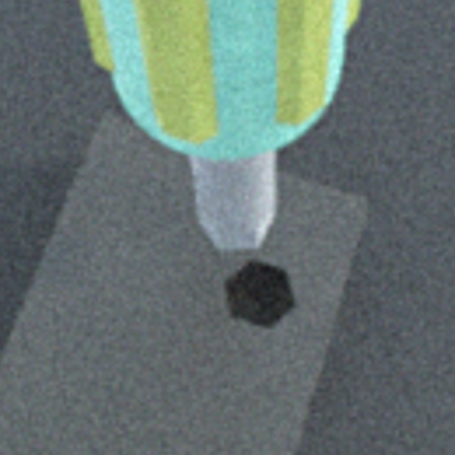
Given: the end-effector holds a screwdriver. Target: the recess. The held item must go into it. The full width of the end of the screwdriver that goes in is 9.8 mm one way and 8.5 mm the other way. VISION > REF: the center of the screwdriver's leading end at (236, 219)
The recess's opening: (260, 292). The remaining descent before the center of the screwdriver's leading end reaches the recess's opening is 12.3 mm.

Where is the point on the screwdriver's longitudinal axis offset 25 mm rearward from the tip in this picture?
(233, 157)
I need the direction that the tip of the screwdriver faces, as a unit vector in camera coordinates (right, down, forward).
[-0.10, 0.38, 0.92]
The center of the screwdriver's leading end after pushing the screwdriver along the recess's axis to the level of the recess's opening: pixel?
(225, 255)
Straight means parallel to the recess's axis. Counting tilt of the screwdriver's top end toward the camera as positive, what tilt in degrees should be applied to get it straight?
-9°
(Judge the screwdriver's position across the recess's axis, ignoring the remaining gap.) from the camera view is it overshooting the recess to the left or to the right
to the left
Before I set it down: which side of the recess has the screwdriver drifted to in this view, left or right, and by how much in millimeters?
Left, 6 millimeters
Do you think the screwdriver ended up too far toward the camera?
No
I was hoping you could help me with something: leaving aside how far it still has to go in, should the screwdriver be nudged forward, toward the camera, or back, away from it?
forward
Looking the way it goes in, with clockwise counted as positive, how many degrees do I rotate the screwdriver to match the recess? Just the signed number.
+21
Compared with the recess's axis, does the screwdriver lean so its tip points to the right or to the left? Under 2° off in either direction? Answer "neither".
Right
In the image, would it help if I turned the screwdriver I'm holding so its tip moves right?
No
